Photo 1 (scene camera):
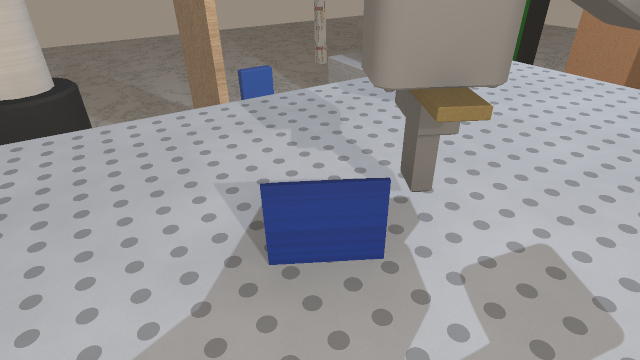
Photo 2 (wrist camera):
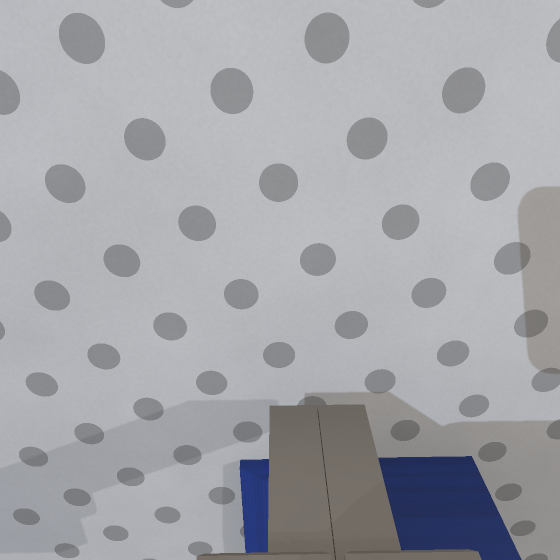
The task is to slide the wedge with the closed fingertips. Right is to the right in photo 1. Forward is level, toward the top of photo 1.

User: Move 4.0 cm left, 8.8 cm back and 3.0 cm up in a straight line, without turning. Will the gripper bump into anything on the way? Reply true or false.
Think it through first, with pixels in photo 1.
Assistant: Path of the gripper's tip: [414, 182] to [357, 247]
Height above the table: 1.1 cm to 4.1 cm
After 4.8 cm, a finger hits the wedge at [384, 201].
Answer: true
